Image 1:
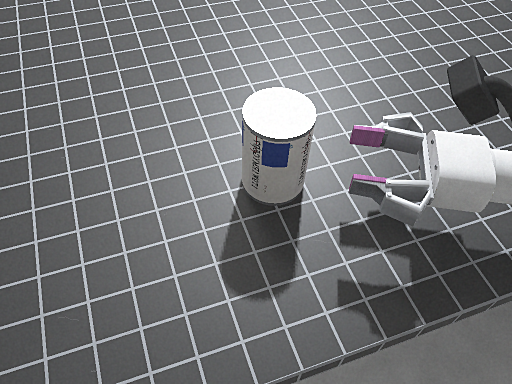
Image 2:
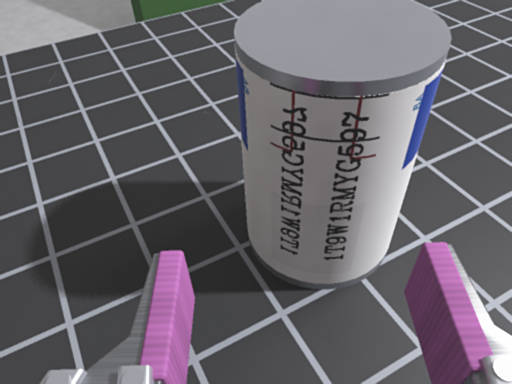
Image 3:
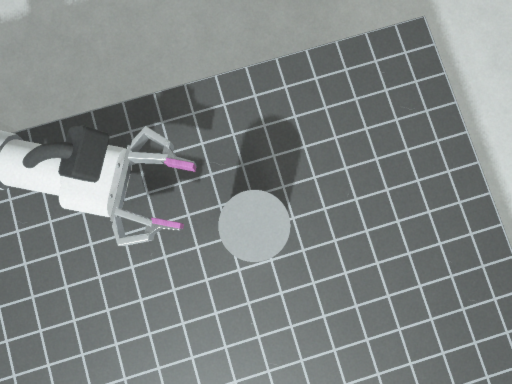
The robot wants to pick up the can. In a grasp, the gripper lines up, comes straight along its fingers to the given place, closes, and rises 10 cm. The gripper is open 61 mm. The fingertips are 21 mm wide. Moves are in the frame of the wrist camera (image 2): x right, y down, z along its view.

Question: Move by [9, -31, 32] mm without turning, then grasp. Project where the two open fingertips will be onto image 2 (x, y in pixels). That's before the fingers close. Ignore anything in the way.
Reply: [229, 170] and [403, 164]

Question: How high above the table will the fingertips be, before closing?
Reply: 75 mm

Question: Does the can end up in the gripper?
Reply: No

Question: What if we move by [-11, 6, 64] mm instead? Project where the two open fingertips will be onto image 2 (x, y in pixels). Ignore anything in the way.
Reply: [187, 259] and [330, 255]

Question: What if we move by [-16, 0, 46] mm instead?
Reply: [166, 251] and [326, 246]

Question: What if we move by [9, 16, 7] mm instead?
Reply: [225, 324] and [434, 317]
